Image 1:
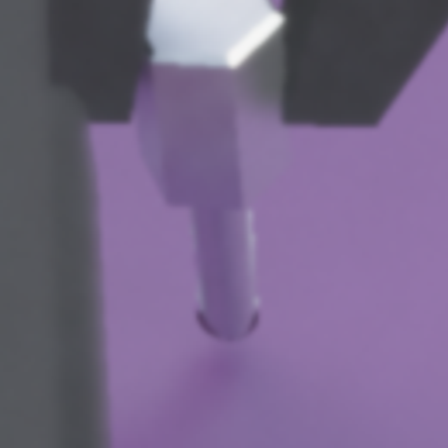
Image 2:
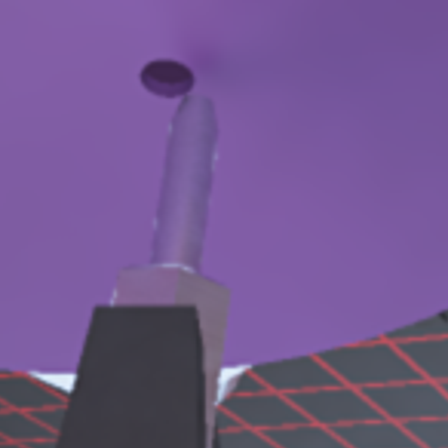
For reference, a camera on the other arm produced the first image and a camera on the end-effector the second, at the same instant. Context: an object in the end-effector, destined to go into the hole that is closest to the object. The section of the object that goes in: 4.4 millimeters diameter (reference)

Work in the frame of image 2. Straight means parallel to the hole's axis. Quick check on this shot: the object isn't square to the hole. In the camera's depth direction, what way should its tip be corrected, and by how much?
Away from the camera, 11°
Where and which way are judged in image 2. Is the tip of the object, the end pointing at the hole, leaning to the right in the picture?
Yes
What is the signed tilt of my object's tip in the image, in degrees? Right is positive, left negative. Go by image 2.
4°
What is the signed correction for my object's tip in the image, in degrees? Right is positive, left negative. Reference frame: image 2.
-4°
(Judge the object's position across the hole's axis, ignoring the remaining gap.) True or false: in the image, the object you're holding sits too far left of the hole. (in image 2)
False
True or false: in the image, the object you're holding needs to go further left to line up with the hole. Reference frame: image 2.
True
